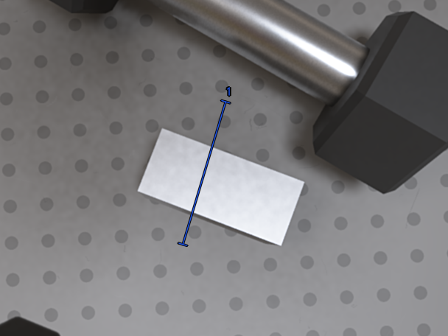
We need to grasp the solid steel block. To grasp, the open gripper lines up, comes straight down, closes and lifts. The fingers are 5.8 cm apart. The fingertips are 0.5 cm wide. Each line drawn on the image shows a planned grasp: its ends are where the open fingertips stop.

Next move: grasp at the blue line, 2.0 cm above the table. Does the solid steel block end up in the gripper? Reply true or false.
true
